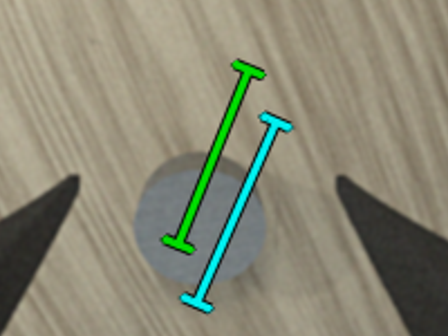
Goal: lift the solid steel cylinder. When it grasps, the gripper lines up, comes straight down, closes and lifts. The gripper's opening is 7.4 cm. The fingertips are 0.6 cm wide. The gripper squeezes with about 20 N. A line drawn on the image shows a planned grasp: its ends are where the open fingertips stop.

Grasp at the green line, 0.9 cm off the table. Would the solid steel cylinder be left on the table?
Yes.
